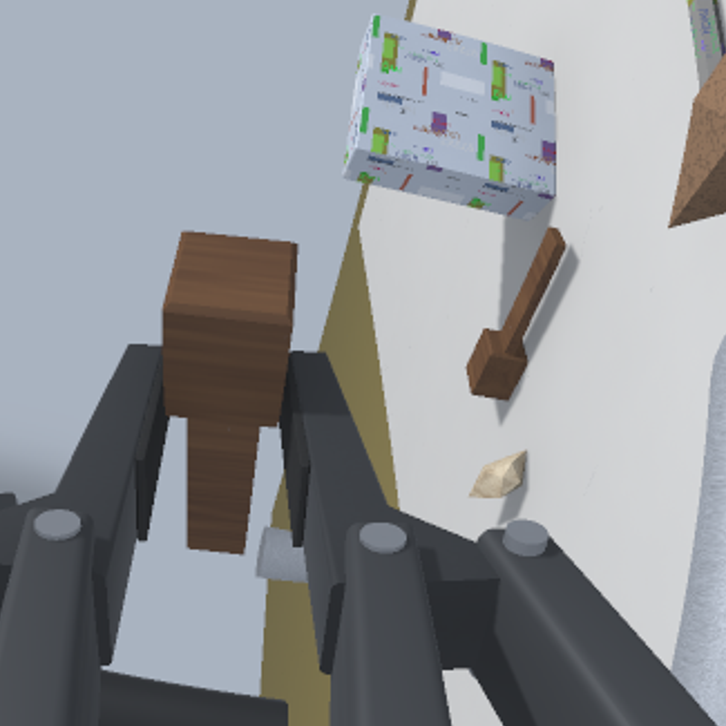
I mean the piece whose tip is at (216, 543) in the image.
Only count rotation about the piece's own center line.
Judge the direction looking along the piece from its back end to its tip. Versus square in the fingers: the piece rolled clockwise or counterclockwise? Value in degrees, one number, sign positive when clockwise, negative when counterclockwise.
4
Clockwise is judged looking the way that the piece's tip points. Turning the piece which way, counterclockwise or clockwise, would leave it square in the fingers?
Counterclockwise
